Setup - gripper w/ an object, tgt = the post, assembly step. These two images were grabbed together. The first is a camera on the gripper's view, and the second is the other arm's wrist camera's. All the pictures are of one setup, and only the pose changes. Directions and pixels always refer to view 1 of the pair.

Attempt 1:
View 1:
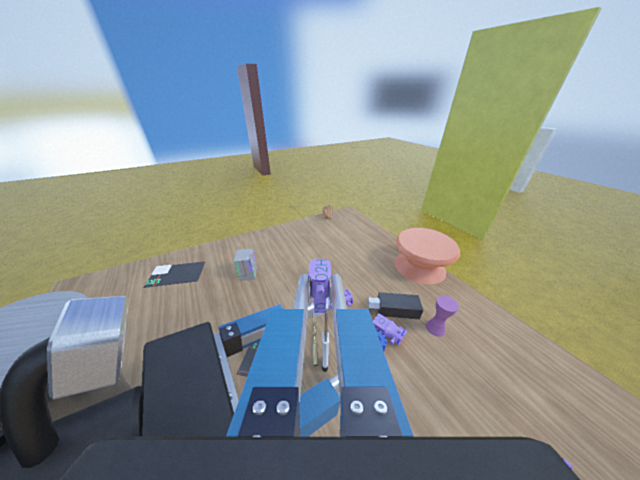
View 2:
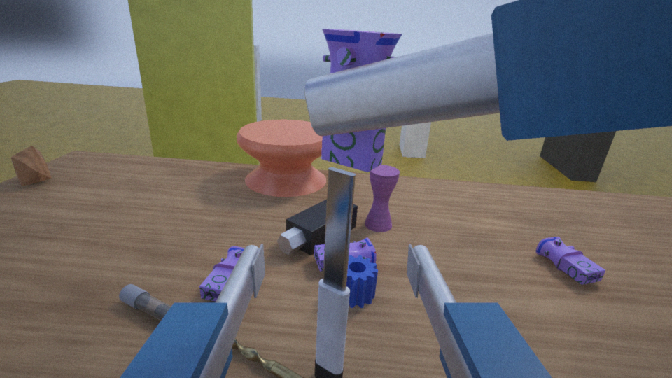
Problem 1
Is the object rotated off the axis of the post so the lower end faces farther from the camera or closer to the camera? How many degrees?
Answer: 0.0 deg
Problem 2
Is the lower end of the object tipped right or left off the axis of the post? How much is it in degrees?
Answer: Left, 0.2 deg
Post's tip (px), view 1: (326, 303)
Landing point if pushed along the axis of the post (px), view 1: (319, 309)

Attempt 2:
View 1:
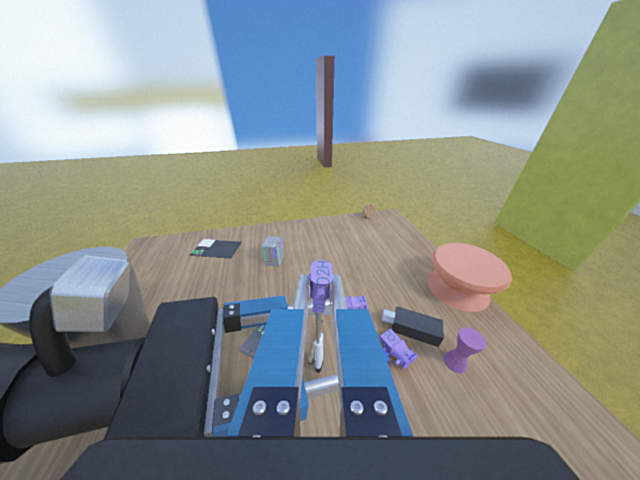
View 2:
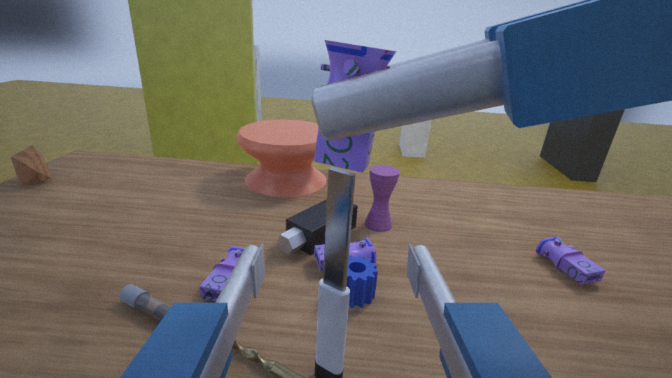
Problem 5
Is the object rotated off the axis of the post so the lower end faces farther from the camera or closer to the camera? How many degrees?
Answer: Farther, 4.4 deg
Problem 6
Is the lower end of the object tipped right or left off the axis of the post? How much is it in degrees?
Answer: Left, 4.1 deg
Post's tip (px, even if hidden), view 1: (318, 305)
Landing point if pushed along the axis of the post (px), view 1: (318, 305)

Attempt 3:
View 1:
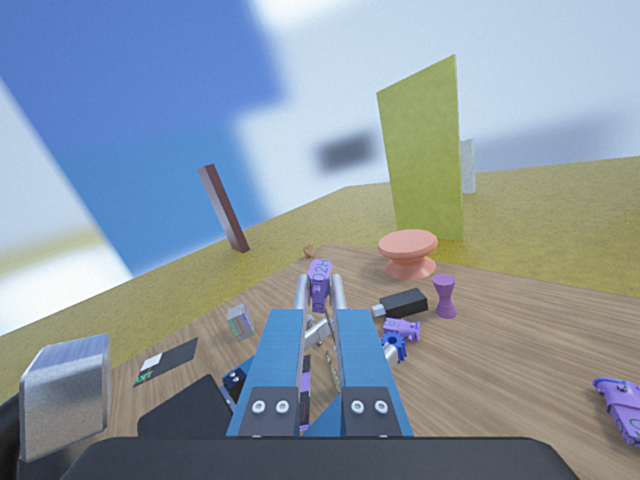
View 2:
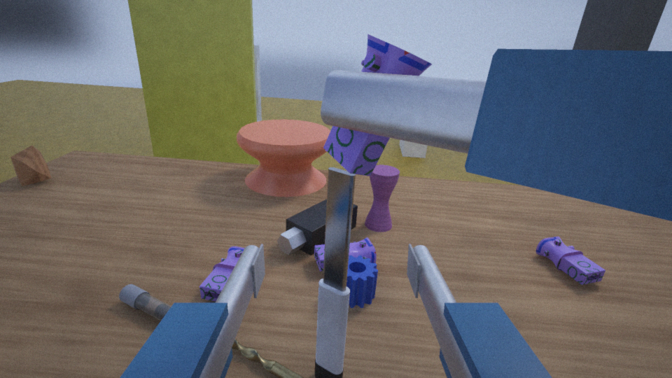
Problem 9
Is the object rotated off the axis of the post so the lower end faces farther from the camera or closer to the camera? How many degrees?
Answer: Farther, 16.5 deg
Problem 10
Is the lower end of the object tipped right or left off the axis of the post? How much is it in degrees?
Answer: Left, 12.1 deg
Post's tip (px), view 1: (323, 306)
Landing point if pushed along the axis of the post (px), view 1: (321, 309)

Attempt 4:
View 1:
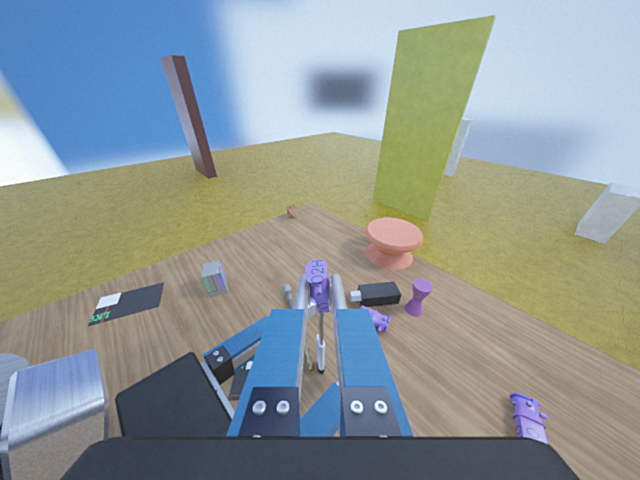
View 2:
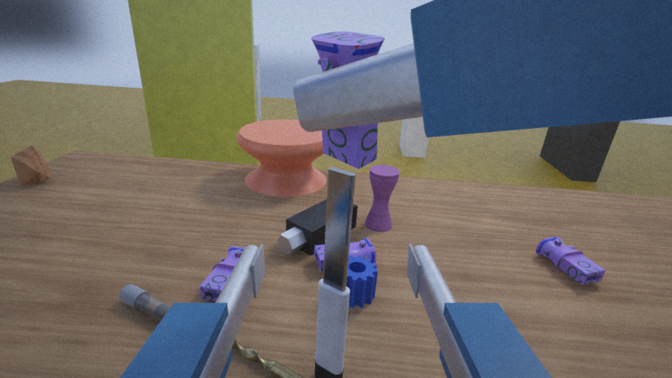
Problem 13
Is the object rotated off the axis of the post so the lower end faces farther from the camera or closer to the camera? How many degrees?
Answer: Farther, 2.3 deg
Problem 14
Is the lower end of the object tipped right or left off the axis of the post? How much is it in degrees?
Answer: Right, 9.3 deg
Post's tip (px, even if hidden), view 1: (321, 306)
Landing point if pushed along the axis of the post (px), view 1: (324, 307)
